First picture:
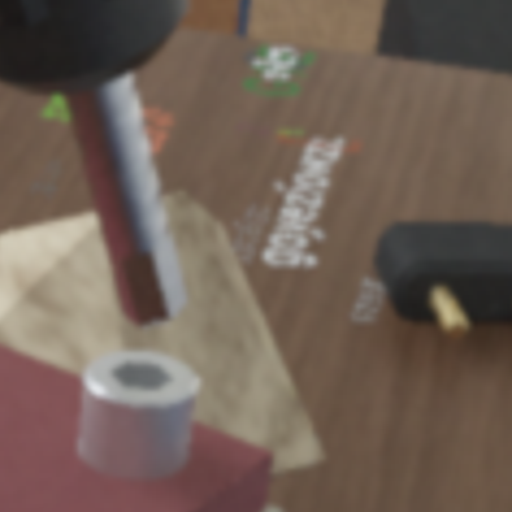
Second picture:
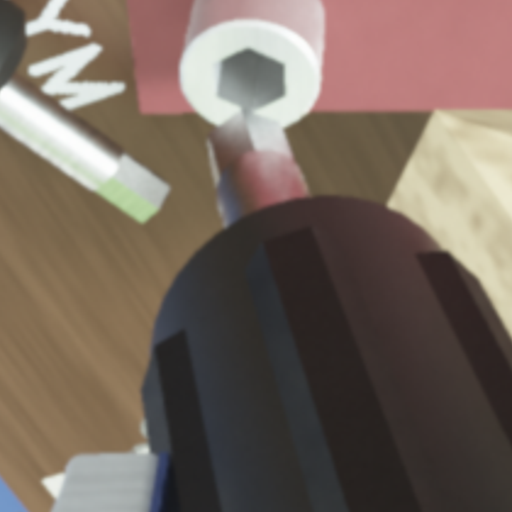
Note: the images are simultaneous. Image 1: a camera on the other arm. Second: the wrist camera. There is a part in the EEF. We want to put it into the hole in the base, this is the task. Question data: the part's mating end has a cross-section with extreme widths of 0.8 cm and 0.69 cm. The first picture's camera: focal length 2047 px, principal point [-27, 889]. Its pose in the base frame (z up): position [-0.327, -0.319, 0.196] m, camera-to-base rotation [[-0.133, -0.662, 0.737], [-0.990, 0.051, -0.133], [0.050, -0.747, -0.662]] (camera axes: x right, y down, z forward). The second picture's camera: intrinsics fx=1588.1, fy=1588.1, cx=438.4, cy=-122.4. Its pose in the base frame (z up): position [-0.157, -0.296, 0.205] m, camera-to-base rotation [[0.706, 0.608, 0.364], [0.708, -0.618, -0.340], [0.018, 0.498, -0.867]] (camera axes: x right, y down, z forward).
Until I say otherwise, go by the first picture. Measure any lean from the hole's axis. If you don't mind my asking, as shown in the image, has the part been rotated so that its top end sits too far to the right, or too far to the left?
Its top end sits 19° too far to the left.

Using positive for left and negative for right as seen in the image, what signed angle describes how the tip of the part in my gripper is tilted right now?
-19°

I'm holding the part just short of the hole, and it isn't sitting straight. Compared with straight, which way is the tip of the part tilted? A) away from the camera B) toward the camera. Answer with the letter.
A

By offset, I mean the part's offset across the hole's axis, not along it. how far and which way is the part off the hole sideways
1 mm right

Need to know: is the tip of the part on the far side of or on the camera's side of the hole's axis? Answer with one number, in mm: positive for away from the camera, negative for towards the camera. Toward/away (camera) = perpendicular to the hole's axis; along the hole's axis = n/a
2

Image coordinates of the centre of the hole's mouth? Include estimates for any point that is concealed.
[141, 375]

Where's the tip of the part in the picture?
[156, 312]

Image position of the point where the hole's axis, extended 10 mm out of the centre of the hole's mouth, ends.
[150, 300]

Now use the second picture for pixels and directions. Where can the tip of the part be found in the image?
[244, 144]

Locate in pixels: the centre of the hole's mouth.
[249, 80]

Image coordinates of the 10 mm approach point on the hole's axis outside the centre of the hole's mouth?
[240, 144]

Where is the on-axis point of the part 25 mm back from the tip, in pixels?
[287, 271]

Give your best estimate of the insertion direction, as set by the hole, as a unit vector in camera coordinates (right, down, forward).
[-0.02, -0.50, 0.87]

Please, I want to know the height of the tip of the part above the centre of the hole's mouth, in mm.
8

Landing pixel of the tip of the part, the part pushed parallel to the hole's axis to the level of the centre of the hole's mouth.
[251, 95]

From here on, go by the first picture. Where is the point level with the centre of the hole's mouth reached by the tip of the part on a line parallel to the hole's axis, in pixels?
[149, 370]

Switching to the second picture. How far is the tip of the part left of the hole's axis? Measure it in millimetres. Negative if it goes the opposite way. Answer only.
0

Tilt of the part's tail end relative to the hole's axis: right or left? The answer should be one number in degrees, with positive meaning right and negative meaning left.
11

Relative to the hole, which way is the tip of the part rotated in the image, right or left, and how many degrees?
Left, 11 degrees
